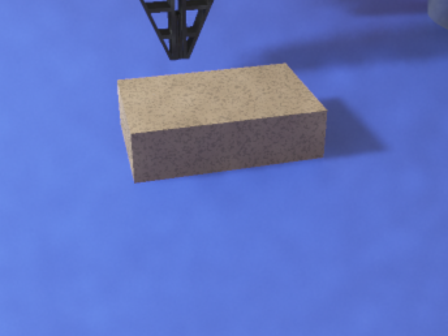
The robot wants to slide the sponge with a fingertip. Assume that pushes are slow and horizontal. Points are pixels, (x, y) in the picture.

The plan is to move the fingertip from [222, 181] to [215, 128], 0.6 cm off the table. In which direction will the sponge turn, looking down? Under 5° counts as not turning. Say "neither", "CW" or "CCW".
neither
